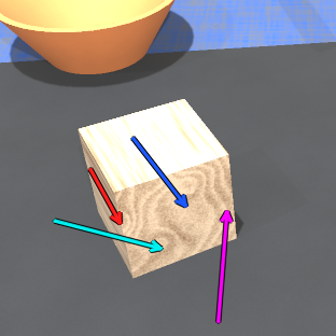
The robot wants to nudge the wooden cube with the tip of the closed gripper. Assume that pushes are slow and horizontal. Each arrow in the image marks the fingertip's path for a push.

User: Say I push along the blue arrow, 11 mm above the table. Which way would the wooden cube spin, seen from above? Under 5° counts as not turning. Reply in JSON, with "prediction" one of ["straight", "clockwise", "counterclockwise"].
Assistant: {"prediction": "clockwise"}

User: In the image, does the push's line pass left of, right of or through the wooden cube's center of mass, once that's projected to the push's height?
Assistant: Right of it

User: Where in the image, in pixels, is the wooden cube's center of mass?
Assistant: (159, 185)

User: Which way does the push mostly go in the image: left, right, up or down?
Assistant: down

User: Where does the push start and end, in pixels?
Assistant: From (133, 138) to (185, 205)
